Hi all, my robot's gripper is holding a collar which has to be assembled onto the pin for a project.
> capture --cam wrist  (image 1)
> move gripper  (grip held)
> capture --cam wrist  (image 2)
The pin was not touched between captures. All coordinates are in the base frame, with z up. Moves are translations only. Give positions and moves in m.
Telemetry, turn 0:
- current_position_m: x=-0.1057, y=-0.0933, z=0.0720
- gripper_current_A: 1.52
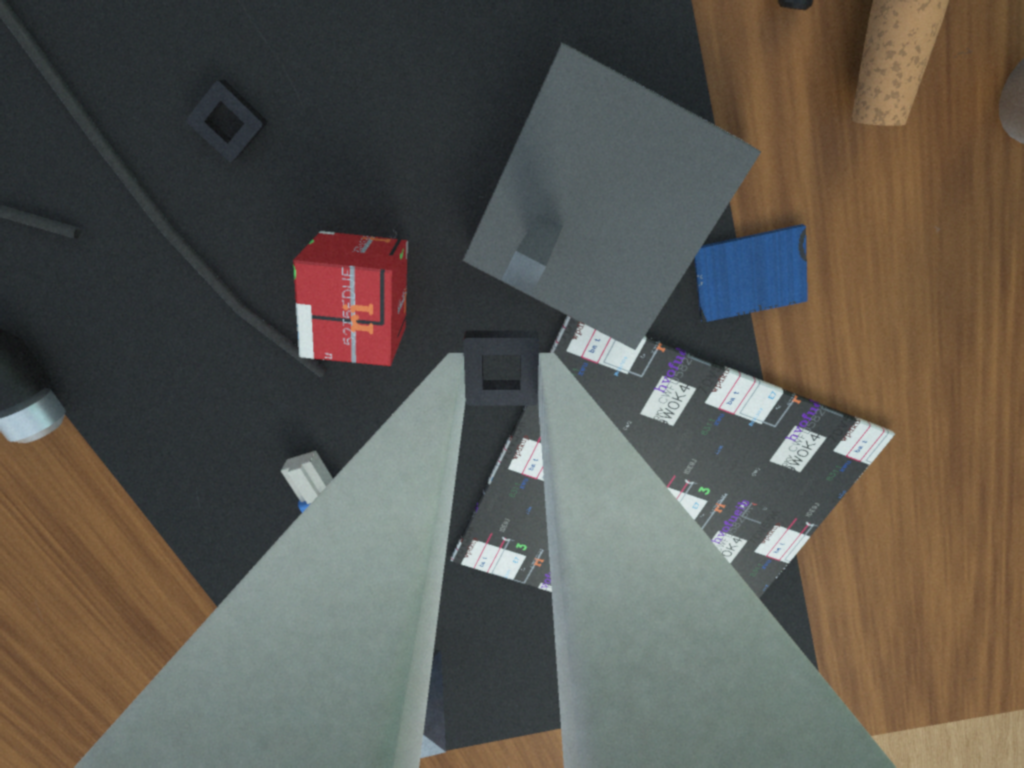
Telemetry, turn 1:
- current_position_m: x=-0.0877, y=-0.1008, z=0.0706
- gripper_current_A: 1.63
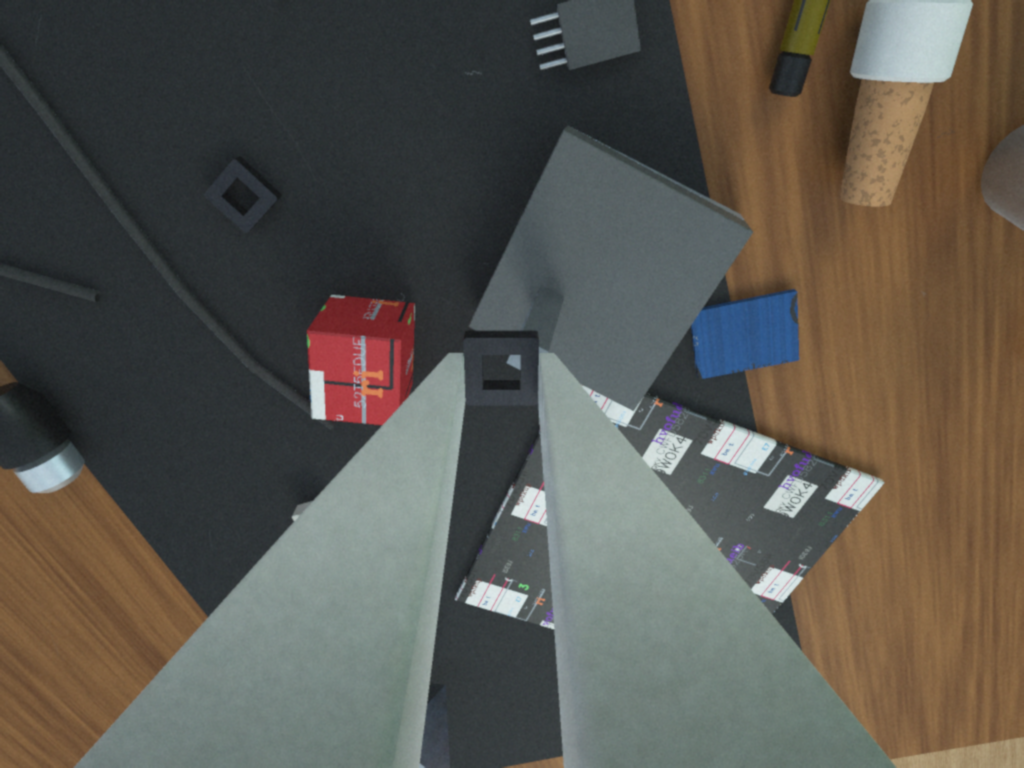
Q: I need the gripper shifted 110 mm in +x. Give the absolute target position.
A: x=0.0223, y=-0.1008, z=0.0706
